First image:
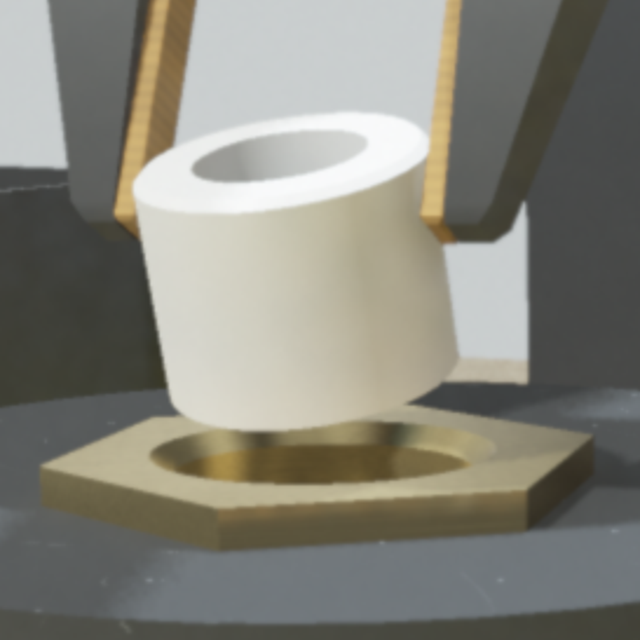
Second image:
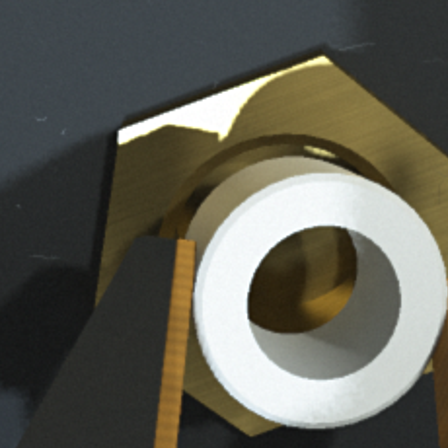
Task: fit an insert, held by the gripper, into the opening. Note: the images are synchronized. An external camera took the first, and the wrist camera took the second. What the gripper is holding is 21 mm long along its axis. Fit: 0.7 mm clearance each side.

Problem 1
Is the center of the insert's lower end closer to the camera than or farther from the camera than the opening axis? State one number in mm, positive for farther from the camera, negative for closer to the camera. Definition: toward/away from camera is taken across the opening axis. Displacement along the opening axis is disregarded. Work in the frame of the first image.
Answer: -2
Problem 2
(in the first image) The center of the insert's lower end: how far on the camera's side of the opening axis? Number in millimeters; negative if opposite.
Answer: 2
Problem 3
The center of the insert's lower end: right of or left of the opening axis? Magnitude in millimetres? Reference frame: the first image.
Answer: 1 mm left
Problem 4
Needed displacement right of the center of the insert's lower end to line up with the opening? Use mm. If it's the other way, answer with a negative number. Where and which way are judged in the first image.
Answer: 1
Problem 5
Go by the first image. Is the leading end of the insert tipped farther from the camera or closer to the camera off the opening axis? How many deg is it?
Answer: 12 degrees farther
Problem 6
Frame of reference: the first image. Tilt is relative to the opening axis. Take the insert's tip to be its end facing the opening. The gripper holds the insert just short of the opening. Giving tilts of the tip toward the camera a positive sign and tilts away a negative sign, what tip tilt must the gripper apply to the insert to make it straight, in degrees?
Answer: +12°
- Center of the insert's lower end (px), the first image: (314, 371)
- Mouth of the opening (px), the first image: (321, 450)
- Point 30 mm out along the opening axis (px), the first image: (313, 128)
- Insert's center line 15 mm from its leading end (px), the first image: (289, 218)
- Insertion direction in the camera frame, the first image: [0.03, 0.99, 0.12]
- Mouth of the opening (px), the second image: (285, 255)
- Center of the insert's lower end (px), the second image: (291, 267)
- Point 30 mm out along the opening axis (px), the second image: (305, 368)
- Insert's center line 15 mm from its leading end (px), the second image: (314, 291)
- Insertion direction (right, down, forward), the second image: [-0.09, -0.29, 0.95]
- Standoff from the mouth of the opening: 8 mm
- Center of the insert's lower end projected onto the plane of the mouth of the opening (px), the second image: (287, 243)
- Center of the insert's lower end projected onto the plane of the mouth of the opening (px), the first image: (316, 453)
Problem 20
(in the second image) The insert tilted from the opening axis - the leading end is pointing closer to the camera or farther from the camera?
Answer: Farther
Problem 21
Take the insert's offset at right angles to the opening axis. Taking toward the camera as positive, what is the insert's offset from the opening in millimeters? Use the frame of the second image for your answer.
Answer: 2 mm
